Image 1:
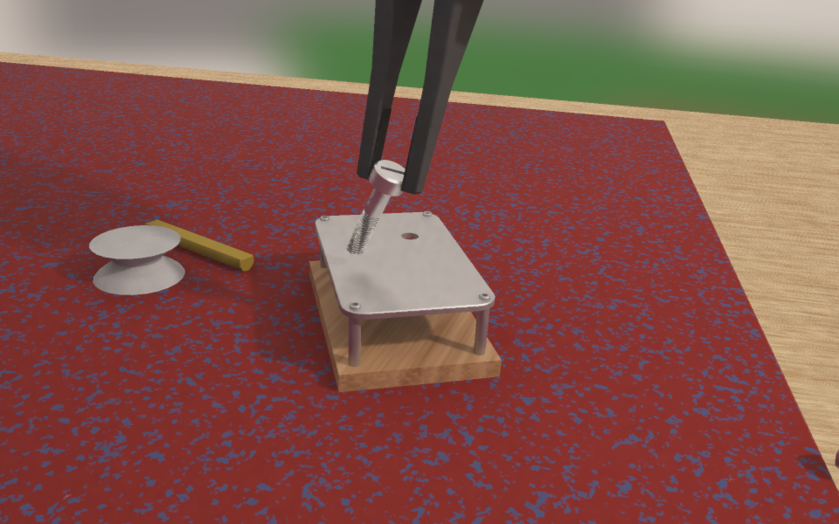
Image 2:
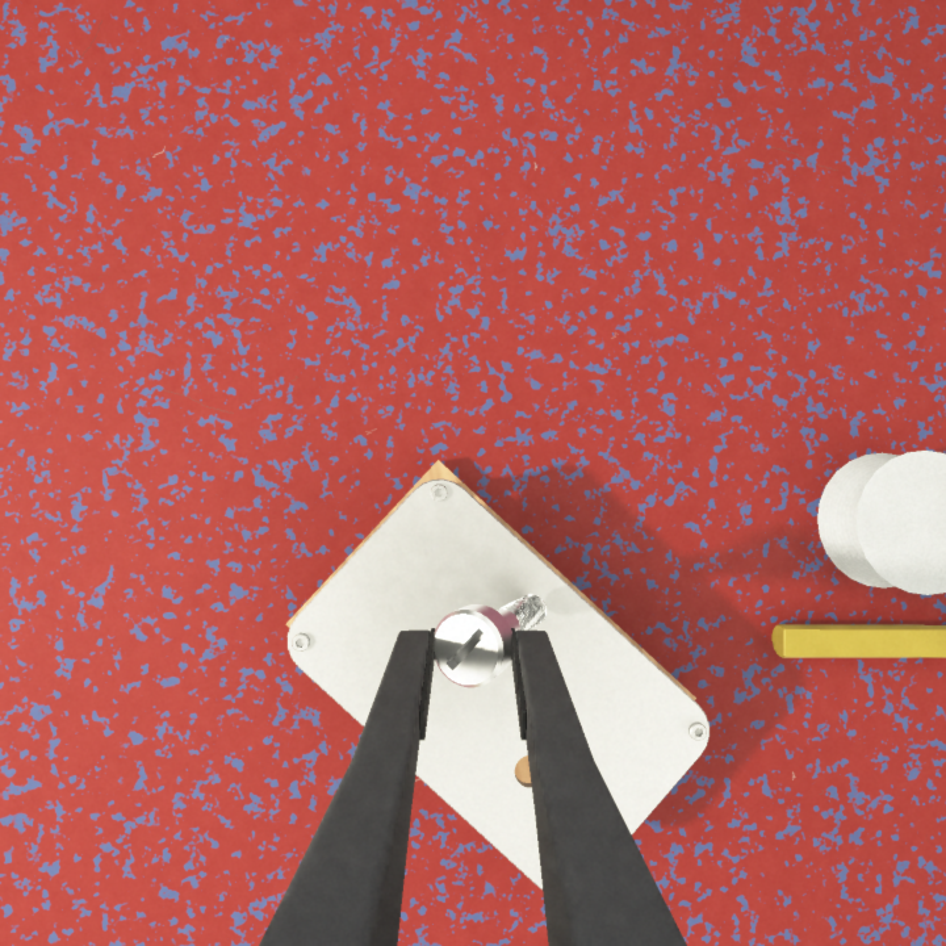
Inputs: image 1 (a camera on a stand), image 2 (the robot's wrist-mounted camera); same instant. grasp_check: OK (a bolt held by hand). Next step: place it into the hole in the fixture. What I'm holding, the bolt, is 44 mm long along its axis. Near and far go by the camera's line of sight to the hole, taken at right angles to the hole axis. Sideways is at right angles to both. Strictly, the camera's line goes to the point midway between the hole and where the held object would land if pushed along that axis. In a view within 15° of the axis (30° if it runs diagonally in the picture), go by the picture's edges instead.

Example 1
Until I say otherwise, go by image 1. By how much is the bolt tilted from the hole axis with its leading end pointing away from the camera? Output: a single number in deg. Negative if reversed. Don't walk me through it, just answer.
14.5
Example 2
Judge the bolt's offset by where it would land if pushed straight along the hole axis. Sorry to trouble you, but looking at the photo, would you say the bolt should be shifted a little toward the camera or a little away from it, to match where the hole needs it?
away
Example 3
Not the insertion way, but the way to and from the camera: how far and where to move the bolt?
36 mm farther from the camera
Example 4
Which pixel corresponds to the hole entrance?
[409, 236]
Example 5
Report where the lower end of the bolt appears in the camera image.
[354, 250]
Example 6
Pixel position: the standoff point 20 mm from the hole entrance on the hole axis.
[411, 197]
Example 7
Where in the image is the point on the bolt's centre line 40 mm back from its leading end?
[388, 178]
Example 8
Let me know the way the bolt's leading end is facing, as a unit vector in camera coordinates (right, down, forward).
[-0.40, 0.72, 0.57]
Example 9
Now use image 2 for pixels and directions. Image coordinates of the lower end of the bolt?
[532, 609]
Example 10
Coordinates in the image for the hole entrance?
[530, 771]
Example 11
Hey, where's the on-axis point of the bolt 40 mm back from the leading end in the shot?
[474, 644]
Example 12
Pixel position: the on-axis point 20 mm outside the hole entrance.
[542, 807]
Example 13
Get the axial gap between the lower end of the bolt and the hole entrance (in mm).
8 mm
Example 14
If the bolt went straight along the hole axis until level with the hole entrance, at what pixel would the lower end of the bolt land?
[528, 604]
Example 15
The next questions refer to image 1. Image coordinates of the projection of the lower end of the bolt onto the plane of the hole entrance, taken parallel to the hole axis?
[353, 265]
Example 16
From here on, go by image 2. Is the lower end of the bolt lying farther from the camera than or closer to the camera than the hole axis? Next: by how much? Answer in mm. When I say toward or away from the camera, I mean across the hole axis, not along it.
Closer, 41 mm
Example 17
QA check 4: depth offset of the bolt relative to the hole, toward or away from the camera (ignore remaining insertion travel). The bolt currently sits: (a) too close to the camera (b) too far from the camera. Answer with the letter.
a
